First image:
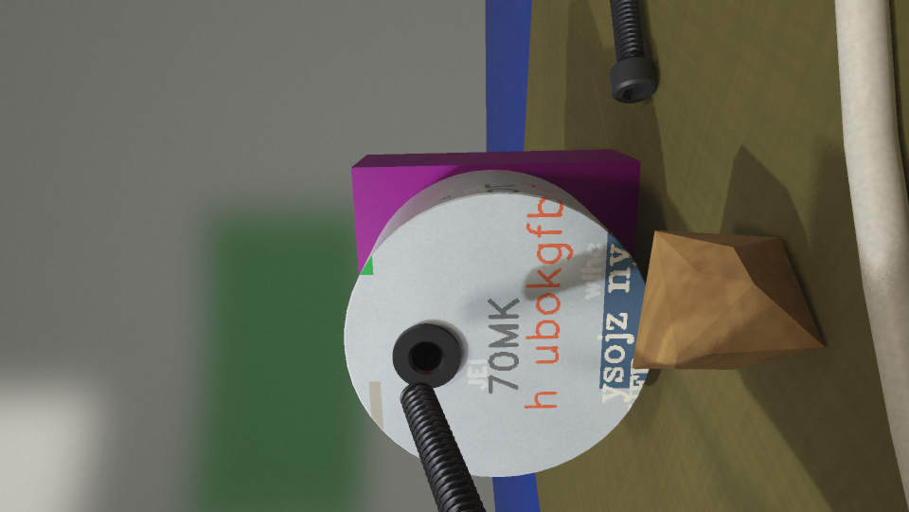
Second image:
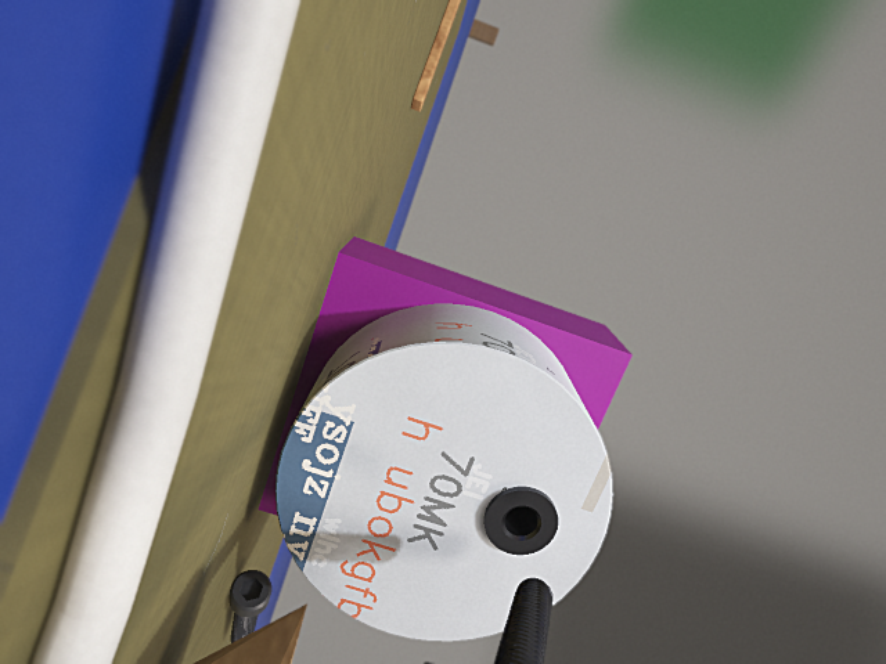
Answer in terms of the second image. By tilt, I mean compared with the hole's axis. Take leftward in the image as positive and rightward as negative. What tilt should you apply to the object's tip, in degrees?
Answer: 9°
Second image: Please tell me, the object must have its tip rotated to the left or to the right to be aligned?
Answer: To the left.
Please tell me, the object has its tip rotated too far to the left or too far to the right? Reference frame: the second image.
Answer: Too far to the right.
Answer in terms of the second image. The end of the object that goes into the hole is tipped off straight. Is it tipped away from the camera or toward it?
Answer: away
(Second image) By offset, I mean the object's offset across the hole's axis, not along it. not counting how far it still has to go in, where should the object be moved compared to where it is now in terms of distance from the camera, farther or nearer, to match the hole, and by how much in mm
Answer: nearer, 2.8 mm
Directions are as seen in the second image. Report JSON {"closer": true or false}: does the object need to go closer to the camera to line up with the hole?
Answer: {"closer": true}
